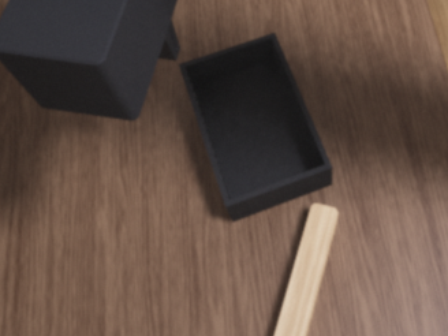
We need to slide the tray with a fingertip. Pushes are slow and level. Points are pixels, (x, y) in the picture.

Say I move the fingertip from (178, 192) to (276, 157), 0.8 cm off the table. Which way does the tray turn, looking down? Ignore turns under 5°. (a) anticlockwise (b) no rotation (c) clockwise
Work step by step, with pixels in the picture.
In the picture, it goes mostly right.
The center of mass is at (255, 126).
The push's line passes below the center of mass.
Pushing right, below the center of mass, turns it counterclockwise.
Answer: a
